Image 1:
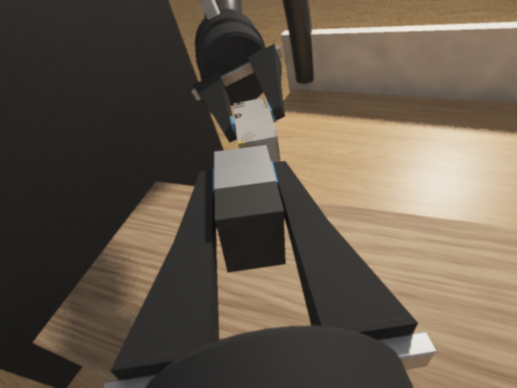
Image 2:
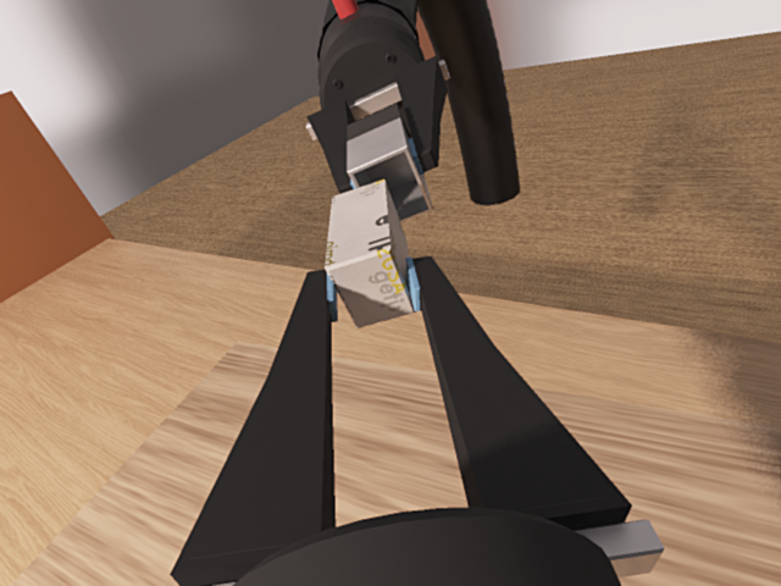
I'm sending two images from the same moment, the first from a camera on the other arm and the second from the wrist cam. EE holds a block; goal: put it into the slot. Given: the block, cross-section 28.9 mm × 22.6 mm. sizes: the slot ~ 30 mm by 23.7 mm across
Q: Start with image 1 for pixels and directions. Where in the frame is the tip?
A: [261, 161]

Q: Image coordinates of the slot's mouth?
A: [243, 174]

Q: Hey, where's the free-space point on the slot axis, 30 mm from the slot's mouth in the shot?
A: [240, 147]

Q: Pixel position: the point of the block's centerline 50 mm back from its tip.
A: [253, 120]

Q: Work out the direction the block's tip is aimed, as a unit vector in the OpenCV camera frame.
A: [0.11, 0.66, -0.74]

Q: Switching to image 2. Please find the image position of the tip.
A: [370, 216]

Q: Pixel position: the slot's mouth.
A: [392, 192]

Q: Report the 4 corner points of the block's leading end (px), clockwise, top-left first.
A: [335, 197], [382, 181], [403, 235], [359, 248]

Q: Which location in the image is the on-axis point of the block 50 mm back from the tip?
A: [372, 288]

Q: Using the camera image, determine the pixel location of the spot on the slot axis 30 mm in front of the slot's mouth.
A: [398, 229]

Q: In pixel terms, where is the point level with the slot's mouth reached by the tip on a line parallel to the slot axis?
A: [369, 203]

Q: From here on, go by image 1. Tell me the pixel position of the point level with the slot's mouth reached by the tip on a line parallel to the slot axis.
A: [264, 172]

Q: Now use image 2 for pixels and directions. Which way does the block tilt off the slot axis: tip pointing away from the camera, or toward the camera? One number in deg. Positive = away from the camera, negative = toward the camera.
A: 3

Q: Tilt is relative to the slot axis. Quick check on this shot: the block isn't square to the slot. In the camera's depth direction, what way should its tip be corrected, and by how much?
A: Toward the camera, 3°

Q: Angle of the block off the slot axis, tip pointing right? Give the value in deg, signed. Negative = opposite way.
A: 1

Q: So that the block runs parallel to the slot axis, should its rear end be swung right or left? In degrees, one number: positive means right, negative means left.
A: 1

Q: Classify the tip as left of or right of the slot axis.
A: Left

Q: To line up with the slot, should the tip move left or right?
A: Right

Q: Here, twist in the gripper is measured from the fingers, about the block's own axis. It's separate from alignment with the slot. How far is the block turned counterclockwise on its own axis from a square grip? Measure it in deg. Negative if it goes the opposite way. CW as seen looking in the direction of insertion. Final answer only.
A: 14

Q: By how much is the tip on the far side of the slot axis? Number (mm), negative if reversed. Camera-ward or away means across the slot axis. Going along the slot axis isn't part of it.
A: 4

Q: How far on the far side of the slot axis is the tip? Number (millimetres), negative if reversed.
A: 4

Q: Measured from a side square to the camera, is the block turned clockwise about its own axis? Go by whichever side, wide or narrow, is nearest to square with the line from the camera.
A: No
